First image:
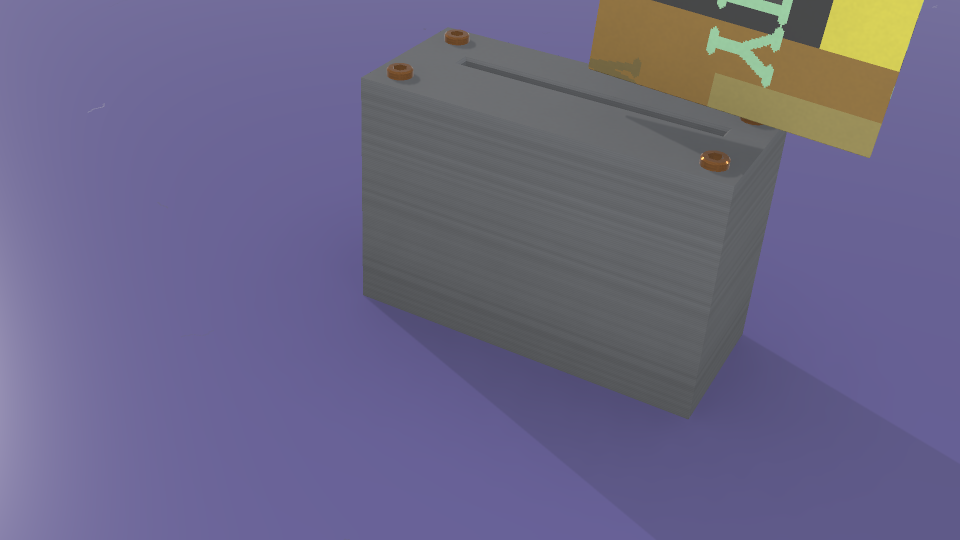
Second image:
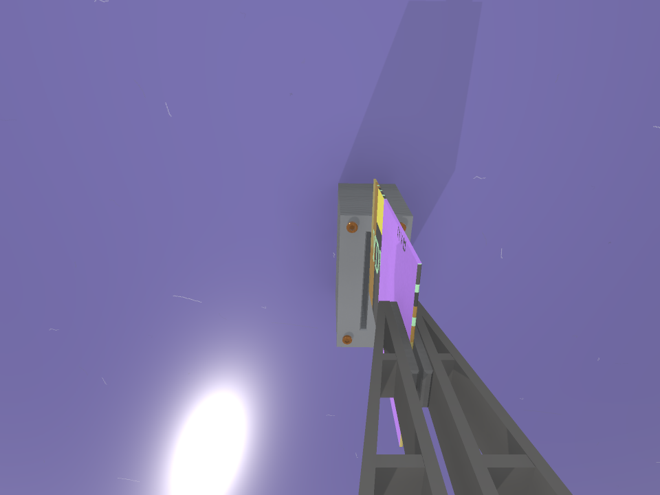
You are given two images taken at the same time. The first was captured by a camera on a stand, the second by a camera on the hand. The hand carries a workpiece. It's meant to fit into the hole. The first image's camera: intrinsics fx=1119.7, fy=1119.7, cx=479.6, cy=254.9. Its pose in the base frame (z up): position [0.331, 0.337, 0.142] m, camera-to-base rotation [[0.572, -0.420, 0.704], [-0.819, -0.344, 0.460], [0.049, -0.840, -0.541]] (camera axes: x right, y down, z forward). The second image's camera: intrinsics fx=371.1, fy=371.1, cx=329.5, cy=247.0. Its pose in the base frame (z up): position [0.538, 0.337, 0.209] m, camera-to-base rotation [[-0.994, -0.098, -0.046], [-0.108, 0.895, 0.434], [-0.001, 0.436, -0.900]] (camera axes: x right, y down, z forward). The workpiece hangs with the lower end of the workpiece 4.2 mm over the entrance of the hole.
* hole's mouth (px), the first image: [587, 94]
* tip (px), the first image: [723, 111]
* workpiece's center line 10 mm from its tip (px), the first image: [735, 60]
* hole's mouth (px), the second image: [366, 284]
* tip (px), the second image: [371, 237]
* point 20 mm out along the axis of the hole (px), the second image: [370, 307]
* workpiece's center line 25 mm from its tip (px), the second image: [378, 260]
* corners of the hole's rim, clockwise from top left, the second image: [366, 232], [373, 232], [366, 329], [360, 329]
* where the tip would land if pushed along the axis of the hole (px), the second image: [371, 234]
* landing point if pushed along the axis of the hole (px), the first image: [719, 131]
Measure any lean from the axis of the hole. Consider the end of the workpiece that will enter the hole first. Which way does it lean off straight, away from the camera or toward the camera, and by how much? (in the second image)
Away from the camera, 3°
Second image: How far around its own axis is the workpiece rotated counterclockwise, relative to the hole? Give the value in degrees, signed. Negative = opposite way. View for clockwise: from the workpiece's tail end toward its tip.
+1
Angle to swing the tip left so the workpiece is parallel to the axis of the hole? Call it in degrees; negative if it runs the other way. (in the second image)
-1
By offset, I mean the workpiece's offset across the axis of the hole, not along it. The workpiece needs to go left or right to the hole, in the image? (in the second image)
Left
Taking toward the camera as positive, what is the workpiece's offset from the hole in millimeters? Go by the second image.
26.2 mm
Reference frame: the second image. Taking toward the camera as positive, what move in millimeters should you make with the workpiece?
-26.2 mm
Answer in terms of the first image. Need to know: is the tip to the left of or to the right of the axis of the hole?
right
